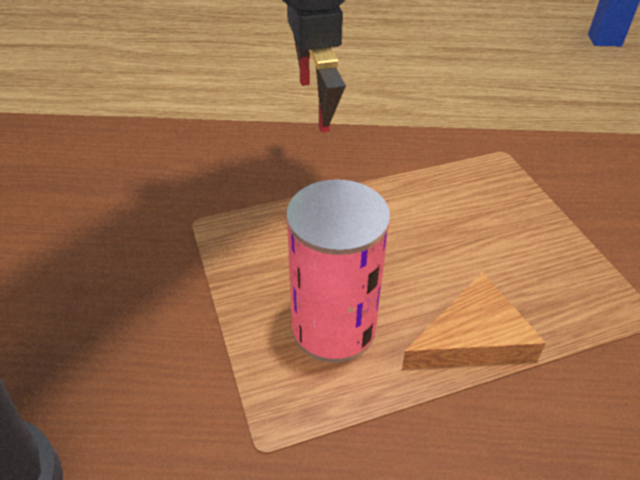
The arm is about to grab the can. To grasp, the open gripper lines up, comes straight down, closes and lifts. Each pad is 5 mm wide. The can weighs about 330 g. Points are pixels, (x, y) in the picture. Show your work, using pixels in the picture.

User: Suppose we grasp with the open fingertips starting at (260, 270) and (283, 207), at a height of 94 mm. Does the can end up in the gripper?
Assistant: Way in: clear.
Between the pads: nothing. They close 9 mm to the side of it.
Answer: No
